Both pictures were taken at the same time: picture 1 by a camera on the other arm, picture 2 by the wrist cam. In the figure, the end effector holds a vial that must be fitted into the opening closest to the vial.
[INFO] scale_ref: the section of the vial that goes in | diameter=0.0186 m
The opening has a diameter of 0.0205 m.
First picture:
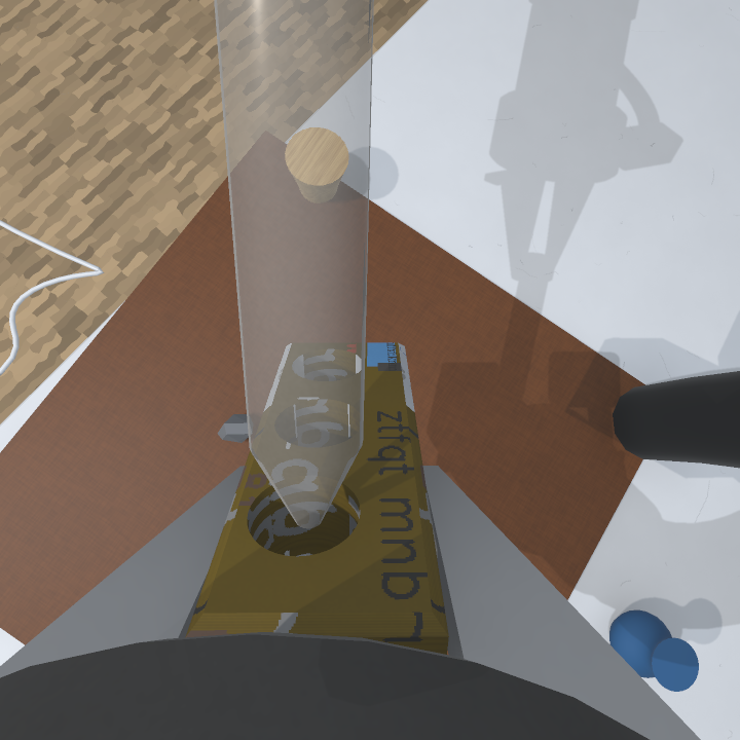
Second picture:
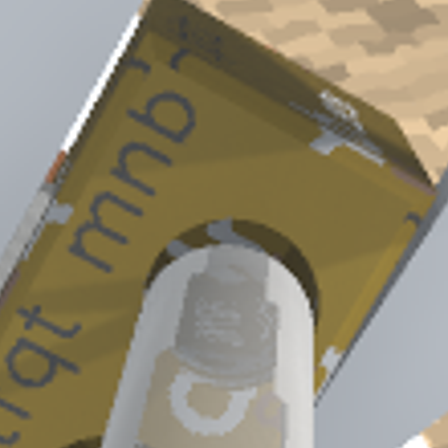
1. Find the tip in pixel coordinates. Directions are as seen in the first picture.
(308, 519)

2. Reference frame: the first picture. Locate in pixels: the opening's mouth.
(304, 511)

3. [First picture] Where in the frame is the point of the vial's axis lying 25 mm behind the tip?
(305, 394)

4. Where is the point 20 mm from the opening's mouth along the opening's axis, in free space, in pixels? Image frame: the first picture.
(297, 419)

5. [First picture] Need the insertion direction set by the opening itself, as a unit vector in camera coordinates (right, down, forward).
[-0.01, 0.89, 0.45]

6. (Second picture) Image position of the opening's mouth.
(231, 305)

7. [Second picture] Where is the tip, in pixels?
(232, 284)

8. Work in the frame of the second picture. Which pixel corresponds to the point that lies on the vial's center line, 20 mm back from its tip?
(225, 338)

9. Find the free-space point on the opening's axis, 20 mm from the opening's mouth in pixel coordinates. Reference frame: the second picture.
(233, 352)

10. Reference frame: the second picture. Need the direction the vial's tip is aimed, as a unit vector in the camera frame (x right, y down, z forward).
[-0.01, -0.31, 0.95]

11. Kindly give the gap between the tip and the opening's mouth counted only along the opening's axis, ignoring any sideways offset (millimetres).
0.3

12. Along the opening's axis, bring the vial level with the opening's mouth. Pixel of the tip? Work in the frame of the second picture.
(232, 284)

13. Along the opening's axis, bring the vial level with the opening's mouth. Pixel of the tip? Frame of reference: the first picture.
(309, 521)

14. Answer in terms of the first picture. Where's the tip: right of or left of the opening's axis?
Right

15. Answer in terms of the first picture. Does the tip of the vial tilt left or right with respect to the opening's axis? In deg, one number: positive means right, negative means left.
-2

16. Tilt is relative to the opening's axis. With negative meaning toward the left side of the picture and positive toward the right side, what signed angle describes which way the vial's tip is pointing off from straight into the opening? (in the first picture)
-2°

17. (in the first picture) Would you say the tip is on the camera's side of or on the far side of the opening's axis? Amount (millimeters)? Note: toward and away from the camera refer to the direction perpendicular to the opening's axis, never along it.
2.5 mm to the camera's side

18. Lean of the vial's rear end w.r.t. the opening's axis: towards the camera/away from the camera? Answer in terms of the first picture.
Away

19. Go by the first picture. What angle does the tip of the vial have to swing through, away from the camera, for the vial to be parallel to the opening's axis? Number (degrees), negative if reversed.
4
